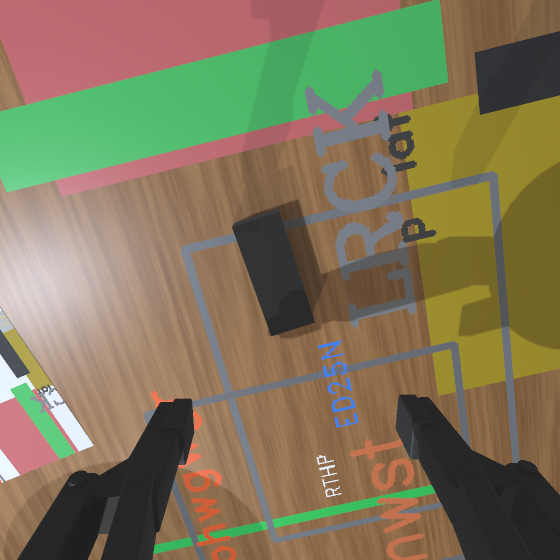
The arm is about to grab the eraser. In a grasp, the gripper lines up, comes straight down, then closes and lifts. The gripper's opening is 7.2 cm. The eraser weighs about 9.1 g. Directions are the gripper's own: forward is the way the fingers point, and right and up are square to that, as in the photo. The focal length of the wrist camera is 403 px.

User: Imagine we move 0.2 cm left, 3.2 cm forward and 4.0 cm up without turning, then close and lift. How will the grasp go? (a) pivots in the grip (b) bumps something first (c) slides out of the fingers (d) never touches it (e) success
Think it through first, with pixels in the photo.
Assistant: Open fingertips: (195, 281) and (374, 280)
Their height above the table: 1.9 cm
Way in: clear.
Between the pads: nothing. They close 0.8 cm short of it.
Answer: d

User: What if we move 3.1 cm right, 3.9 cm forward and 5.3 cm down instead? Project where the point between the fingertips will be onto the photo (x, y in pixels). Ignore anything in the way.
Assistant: (351, 458)

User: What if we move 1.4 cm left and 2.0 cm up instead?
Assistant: (256, 364)

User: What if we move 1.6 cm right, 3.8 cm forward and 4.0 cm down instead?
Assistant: (323, 437)

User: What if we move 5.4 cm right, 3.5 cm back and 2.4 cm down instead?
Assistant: (489, 552)
